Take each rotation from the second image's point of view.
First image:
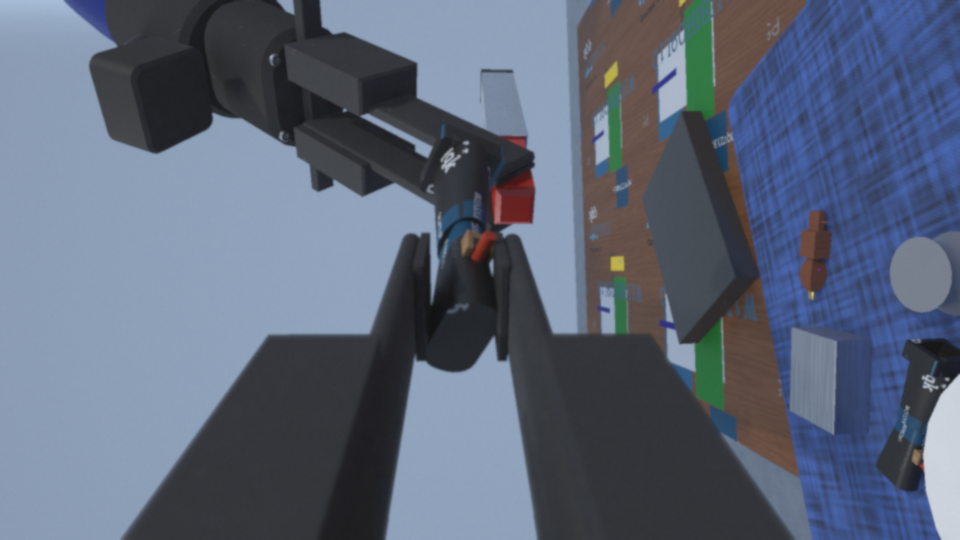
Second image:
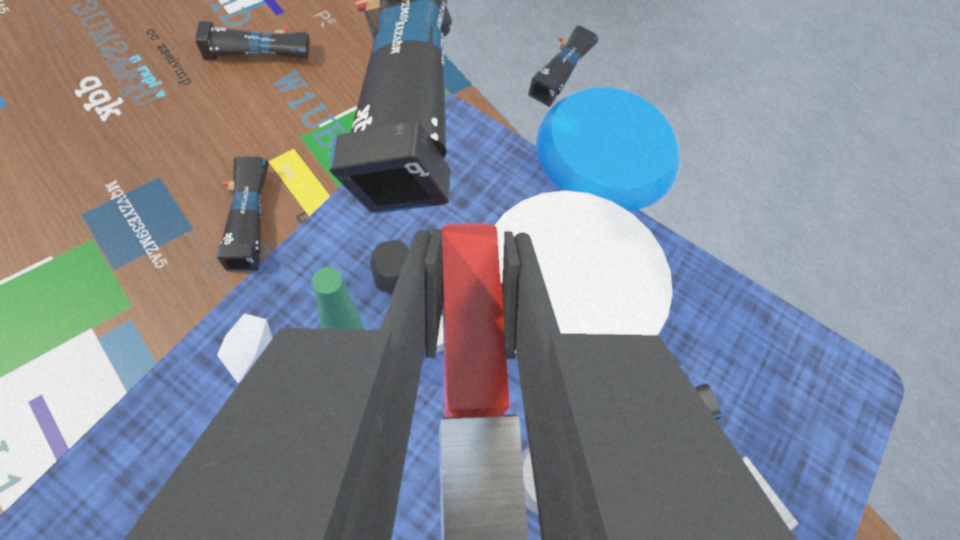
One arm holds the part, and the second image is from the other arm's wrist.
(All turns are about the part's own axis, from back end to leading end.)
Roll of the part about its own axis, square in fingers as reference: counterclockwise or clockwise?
counterclockwise
